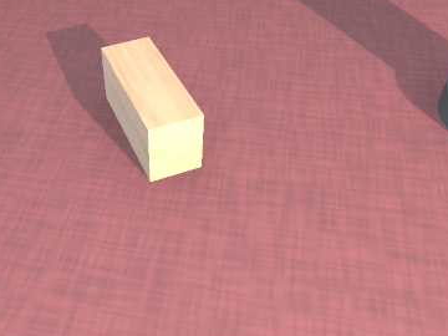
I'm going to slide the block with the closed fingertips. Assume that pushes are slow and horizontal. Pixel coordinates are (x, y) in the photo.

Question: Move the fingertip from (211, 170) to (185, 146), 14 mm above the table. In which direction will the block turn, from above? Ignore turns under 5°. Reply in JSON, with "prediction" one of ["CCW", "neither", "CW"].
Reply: {"prediction": "neither"}
